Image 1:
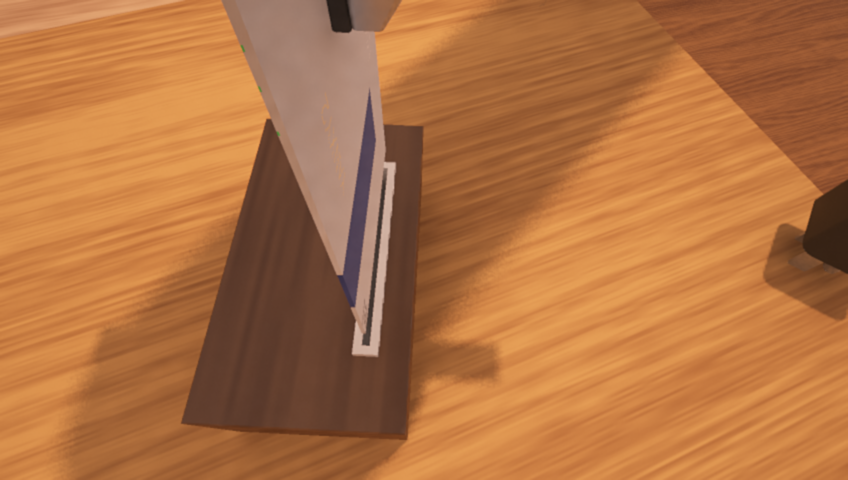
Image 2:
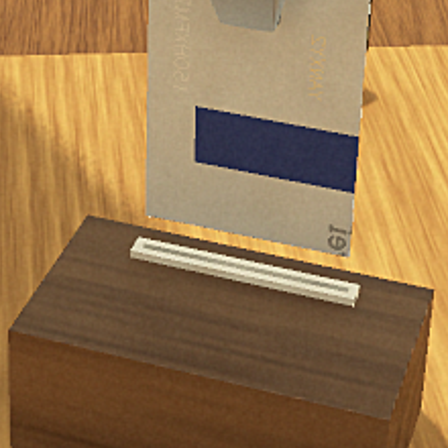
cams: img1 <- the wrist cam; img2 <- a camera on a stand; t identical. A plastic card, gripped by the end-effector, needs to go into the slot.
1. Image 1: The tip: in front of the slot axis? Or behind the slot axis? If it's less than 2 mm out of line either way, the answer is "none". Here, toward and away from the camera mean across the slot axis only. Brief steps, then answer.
Image 1: tip at [374, 231], slot at [376, 247]
Image 2: tip at [246, 235], slot at [243, 267]
Let g be the gap along the axis, d the offset away from image 1's camera, and s the offset to the right in image 1
s ≈ 0.4 mm
In image 1 it looks 4.1 mm out along the axis: 0.44 g + 0.9 d = 4.1
In image 2 it looks 8.0 mm out along the axis: 0.81 g + 0.58 s = 8.0
Solving: g = 9.6 mm, d = -0.1 mm
Answer: none

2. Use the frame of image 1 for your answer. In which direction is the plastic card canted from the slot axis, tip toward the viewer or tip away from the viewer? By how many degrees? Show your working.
If it were straight, the plastic card would be seen about 29° from end-on
It's seen about 29° from end-on
Its top leans 29 - 29 = 0°
Answer: 0 deg
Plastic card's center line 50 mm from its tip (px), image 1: [348, 79]
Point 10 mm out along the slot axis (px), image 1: [373, 230]
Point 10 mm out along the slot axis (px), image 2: [245, 235]
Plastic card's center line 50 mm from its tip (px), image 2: [253, 63]
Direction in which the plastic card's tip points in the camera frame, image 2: [-0.02, 0.90, 0.44]
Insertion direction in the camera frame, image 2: [-0.03, 0.90, 0.44]
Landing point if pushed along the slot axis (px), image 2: [244, 266]
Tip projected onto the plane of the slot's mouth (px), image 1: [377, 247]

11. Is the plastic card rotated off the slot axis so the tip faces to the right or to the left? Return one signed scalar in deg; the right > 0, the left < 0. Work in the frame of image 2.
0
